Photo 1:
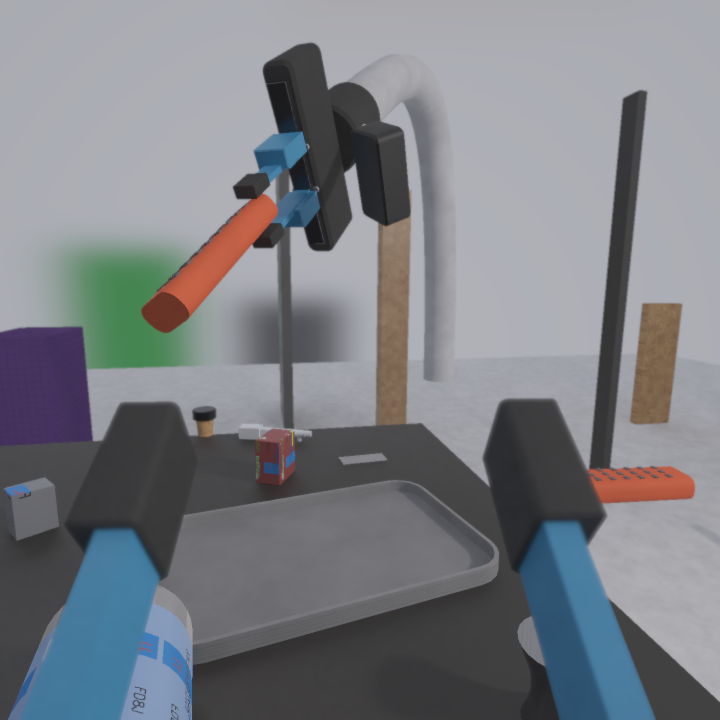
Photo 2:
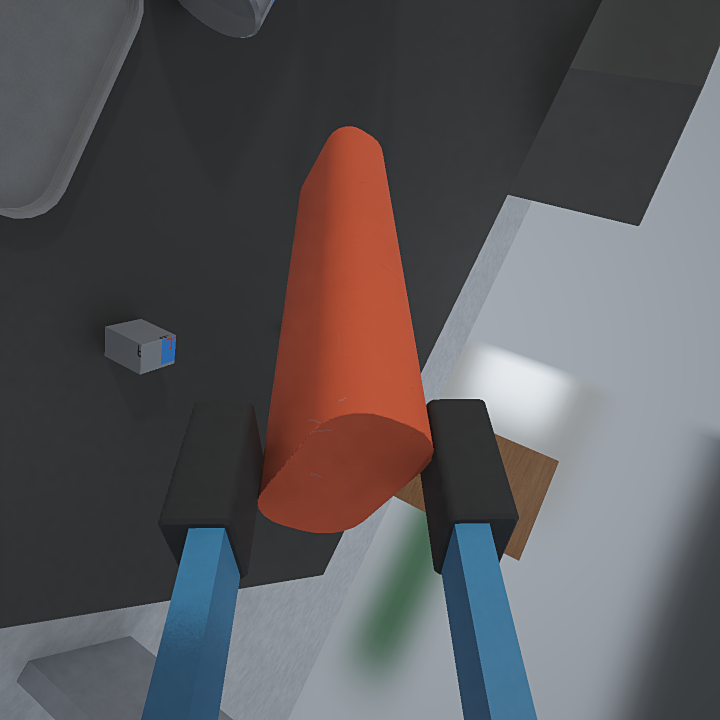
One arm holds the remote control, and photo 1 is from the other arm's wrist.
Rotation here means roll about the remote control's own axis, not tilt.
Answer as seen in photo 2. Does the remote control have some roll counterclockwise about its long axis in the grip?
No
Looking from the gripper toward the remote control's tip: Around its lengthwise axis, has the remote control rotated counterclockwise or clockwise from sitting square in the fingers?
Clockwise
